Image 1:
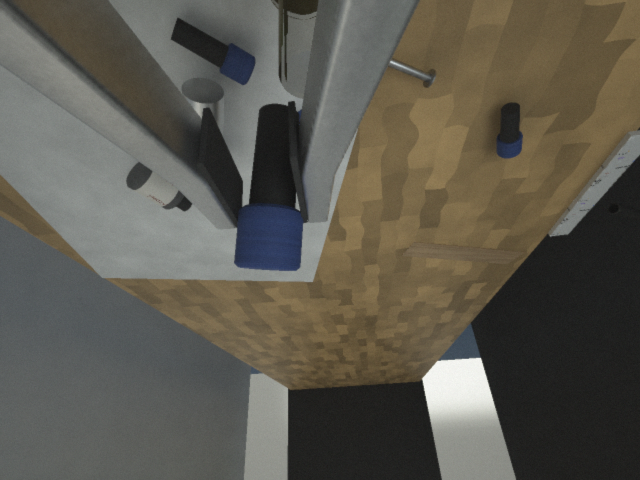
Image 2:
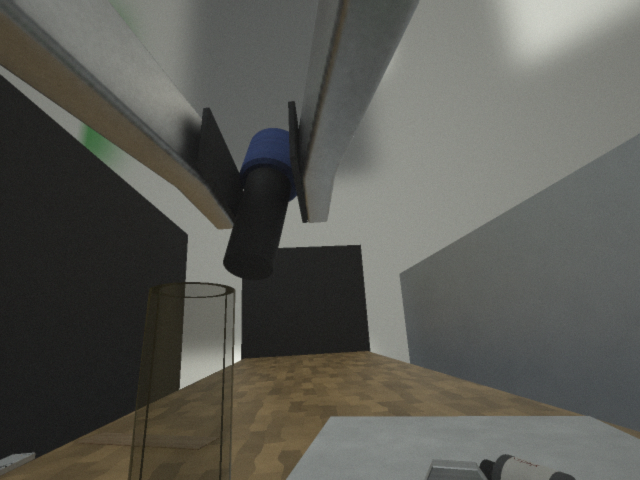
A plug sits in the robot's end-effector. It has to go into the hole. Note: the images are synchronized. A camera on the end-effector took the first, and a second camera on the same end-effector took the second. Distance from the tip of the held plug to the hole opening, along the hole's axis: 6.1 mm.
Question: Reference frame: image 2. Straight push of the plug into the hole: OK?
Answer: No. Swing the plug's tail end 13 degrees to the left and 17 degrees nearer to the camera, pivoting on its tip. Shift the plug 10.5 mm to the left and 4.1 mm nearer to the camera. Then guide it straight in.
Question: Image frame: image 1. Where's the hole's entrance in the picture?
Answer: (308, 74)
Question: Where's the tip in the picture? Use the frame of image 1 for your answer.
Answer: (279, 114)
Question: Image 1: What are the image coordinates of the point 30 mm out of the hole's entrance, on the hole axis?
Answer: (313, 162)
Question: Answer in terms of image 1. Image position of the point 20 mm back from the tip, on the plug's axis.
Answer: (273, 185)
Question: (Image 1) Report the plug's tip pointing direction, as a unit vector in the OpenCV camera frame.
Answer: [0.06, -0.99, 0.14]
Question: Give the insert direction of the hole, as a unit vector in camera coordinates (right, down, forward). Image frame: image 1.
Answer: [-0.06, -0.89, 0.46]
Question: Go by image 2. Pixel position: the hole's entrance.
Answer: (194, 290)
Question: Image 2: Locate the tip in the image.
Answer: (248, 266)
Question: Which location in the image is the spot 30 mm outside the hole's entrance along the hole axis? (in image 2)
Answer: (202, 158)
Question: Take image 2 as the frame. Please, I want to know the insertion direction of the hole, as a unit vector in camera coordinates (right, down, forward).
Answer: [0.06, 0.94, -0.33]
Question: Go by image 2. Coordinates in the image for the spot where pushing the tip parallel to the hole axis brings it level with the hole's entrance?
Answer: (247, 294)
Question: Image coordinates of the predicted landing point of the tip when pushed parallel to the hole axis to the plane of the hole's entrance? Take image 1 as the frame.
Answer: (279, 99)
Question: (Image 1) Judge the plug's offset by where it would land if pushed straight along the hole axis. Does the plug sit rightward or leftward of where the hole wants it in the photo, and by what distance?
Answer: Leftward, 8.1 mm
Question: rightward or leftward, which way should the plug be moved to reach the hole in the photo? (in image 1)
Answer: rightward
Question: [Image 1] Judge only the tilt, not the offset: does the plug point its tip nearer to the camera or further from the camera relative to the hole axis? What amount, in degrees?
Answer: 20 degrees nearer
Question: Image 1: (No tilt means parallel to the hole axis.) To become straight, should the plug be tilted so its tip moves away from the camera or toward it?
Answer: It should be tilted so its tip moves away from the camera.
